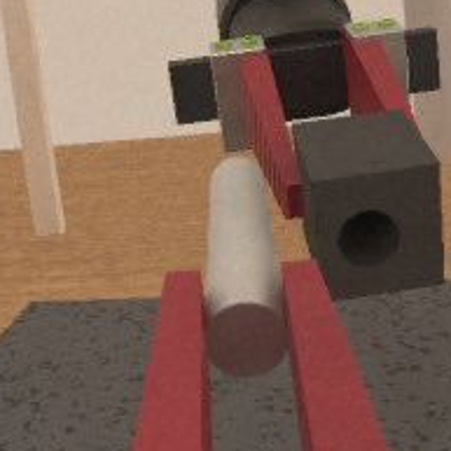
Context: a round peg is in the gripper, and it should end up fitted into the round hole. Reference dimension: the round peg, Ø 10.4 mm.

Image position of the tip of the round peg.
(237, 183)

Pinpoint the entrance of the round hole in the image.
(368, 239)

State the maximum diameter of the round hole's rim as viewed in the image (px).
63 px

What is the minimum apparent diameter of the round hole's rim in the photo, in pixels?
55 px

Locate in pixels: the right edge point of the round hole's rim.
(399, 230)

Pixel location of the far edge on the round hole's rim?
(375, 266)

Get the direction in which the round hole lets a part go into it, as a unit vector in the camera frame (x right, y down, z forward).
[-0.03, -0.31, 0.95]

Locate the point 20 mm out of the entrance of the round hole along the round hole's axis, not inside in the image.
(388, 285)

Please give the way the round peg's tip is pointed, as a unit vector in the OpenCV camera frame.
[0.01, -0.22, 0.98]

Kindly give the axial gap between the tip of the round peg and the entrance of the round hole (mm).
2 mm

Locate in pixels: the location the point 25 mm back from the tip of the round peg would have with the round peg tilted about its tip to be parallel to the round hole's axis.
(245, 238)

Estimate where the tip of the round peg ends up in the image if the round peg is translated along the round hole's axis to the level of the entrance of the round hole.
(237, 180)

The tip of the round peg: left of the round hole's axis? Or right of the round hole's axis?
left

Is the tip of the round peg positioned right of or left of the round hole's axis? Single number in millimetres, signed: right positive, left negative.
-22

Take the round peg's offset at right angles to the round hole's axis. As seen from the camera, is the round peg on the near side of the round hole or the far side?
near

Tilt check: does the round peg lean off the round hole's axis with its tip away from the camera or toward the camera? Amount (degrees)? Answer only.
away, 6 degrees

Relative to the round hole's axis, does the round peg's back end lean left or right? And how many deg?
0 degrees

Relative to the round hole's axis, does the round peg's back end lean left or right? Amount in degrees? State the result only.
0 degrees
